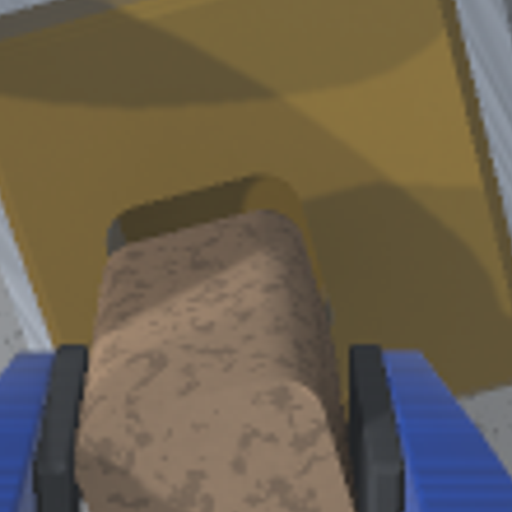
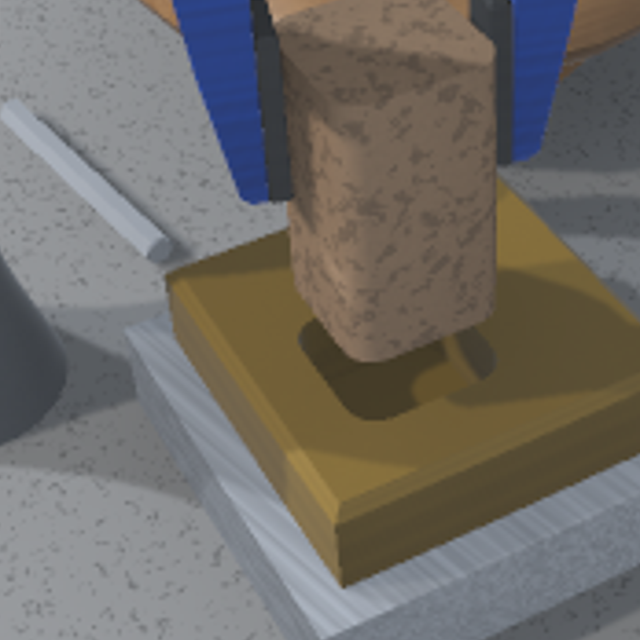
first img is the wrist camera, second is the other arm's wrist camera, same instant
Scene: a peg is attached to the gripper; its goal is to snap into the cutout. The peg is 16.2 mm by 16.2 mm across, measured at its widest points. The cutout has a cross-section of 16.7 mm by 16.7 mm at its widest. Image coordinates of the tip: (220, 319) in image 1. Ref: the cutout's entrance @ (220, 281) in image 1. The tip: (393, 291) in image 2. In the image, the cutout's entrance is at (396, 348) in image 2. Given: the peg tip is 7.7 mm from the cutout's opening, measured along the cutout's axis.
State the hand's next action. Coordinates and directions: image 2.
It's lined up and straight, so guide it straight in.
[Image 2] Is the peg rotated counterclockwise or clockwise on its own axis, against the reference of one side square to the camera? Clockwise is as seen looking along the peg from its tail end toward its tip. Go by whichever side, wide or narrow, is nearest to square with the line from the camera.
counterclockwise
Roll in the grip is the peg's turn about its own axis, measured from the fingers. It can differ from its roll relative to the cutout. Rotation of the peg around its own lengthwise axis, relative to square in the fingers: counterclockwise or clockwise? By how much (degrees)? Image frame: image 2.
counterclockwise, 16.0 degrees
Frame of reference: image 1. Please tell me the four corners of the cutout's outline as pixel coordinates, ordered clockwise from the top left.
(95, 216), (290, 164), (341, 343), (153, 391)
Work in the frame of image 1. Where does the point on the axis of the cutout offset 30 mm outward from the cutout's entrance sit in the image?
(215, 455)
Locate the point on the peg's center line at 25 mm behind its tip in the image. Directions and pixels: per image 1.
(220, 473)
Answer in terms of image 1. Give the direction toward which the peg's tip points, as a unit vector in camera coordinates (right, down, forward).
[0.00, -0.38, 0.92]
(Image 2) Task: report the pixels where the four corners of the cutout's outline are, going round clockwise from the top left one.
(286, 329), (428, 273), (510, 368), (361, 430)
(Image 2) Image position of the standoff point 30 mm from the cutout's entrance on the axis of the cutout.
(381, 109)
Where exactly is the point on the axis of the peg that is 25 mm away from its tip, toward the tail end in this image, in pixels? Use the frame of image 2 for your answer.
(383, 83)
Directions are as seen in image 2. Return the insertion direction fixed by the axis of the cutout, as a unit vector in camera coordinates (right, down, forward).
[0.04, 0.77, 0.64]
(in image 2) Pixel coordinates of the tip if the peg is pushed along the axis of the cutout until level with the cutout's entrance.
(397, 348)
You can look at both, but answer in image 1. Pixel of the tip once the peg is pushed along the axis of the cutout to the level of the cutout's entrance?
(221, 280)
